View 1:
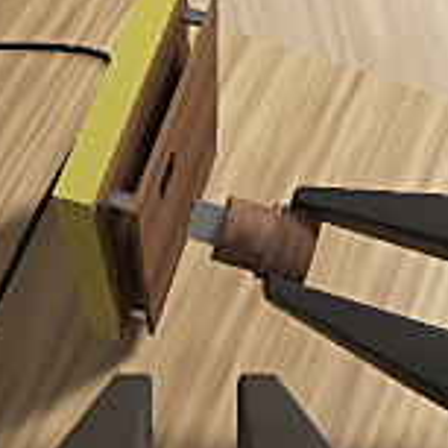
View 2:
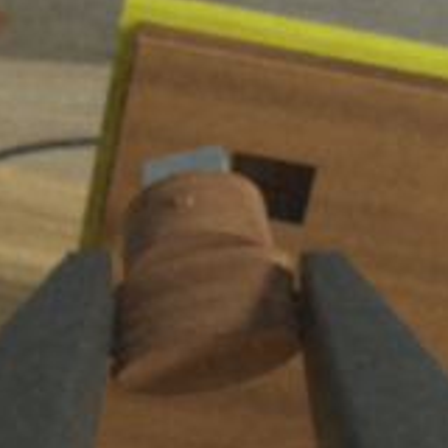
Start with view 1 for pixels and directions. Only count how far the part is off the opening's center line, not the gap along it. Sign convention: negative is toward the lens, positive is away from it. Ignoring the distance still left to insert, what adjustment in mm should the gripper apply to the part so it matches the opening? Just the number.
10.7
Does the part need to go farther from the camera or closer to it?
Farther from the camera, by 10.7 mm.
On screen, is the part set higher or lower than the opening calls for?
lower
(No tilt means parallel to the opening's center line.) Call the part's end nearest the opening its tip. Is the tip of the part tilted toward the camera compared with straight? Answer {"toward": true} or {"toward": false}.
{"toward": true}
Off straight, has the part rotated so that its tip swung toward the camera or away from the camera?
Toward the camera
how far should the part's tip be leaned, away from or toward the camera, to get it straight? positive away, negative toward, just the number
+14°
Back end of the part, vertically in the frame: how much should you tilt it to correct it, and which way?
2°, up
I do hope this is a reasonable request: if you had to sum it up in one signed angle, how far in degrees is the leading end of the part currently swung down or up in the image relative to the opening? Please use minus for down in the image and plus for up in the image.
+2°
